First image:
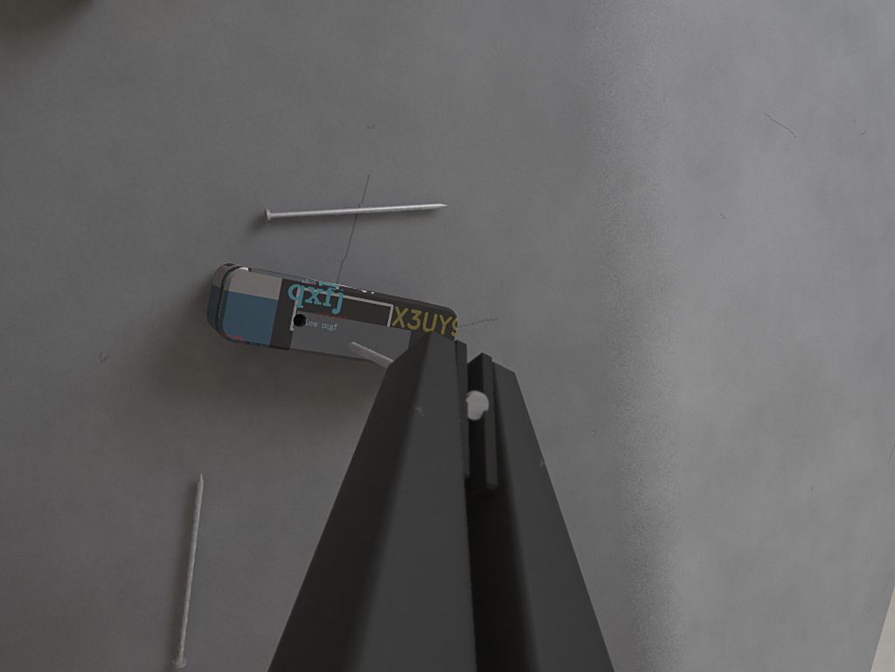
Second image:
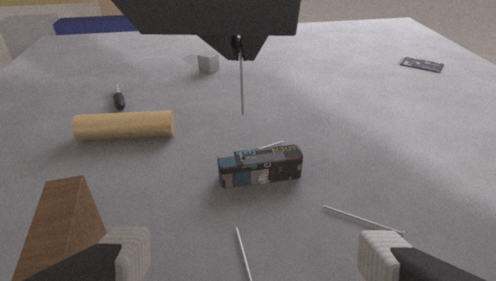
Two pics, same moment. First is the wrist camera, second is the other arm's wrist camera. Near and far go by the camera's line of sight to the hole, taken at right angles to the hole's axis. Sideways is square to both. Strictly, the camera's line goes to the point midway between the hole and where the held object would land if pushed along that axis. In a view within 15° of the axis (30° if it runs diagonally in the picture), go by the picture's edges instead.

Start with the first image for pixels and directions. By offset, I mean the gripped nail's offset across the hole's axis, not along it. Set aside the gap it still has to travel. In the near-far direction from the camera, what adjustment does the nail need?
Move it nearer the camera.
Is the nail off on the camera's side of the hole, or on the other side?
the other side
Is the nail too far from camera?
Yes
